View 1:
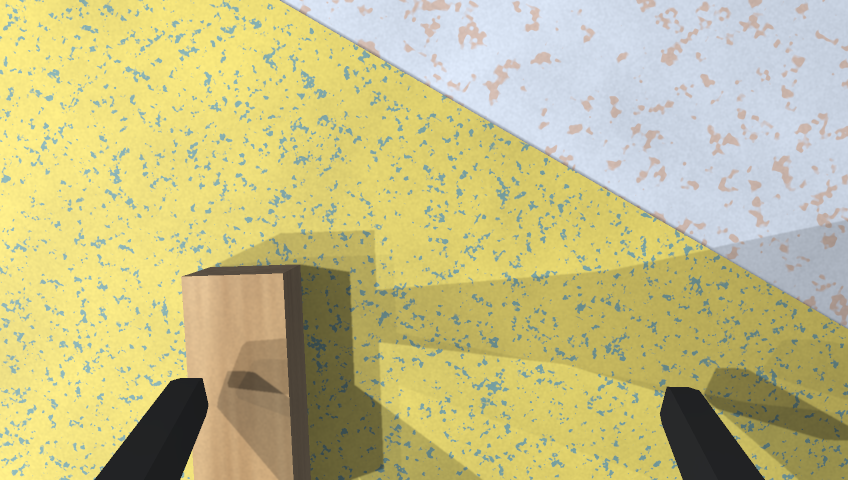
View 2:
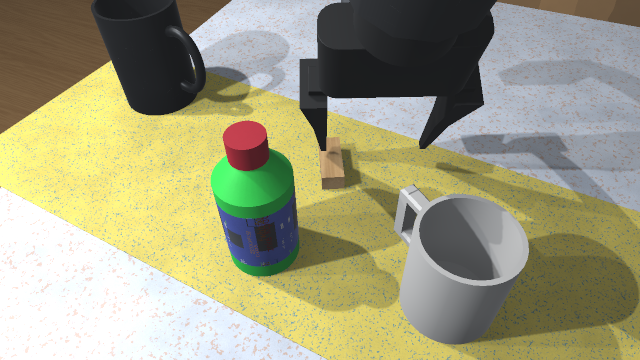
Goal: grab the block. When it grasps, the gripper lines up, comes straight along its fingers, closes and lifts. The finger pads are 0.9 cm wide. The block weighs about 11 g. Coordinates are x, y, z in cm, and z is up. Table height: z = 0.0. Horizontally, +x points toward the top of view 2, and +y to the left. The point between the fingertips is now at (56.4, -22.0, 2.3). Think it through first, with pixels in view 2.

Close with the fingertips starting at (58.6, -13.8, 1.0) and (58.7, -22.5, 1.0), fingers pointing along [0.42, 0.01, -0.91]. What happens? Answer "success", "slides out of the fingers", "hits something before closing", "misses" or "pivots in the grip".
Open fingertips: (288, 141) and (375, 140)
Their height above the table: 1.0 cm
Way in: clear.
The fingers overlap it by 0.9 cm from their tips.
Width at the pads: 1.9 cm
Once gripped, the pads press on it head-on.
Weight: about 11 g
Center of mass: (330, 162)
The pads can hold that.
Answer: success
